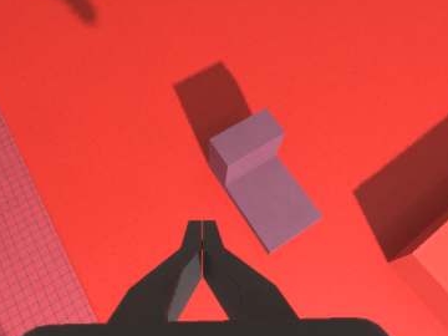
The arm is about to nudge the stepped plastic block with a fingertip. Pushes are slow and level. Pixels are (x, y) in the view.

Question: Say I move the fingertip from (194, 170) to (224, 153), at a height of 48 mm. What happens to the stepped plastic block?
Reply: It slides, and turns clockwise by about 10° (seen from above).
